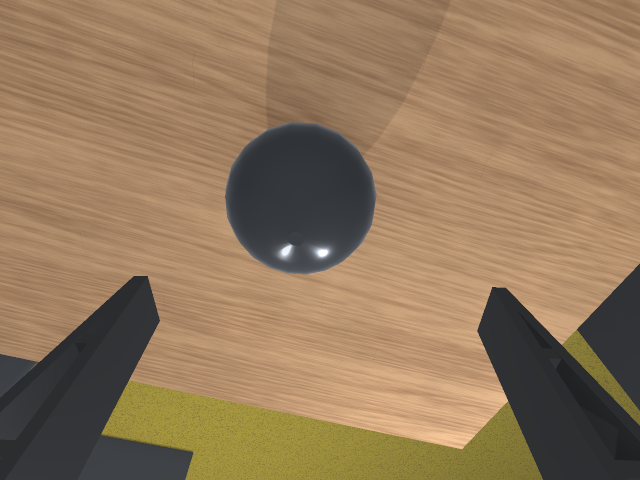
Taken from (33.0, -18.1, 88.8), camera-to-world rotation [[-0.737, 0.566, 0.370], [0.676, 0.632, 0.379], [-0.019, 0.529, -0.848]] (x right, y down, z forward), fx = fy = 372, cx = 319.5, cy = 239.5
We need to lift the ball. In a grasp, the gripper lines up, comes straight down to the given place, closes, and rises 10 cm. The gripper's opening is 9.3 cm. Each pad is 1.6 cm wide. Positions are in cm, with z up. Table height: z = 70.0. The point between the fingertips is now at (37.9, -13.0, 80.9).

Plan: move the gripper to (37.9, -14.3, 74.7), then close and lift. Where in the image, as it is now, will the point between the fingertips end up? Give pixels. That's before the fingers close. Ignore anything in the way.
(302, 184)

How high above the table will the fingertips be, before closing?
4.7 cm

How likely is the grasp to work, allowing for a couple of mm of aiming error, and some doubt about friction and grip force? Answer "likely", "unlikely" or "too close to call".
too close to call

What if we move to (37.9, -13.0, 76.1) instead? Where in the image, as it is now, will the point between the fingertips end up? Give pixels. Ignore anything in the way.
(321, 221)

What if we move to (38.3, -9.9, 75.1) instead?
(362, 260)

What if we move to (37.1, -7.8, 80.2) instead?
(441, 366)

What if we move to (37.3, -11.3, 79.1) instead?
(368, 287)

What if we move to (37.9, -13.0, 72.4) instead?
(322, 184)

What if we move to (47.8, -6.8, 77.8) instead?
(261, 429)

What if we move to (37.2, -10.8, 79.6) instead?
(381, 304)

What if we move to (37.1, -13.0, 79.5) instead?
(341, 259)
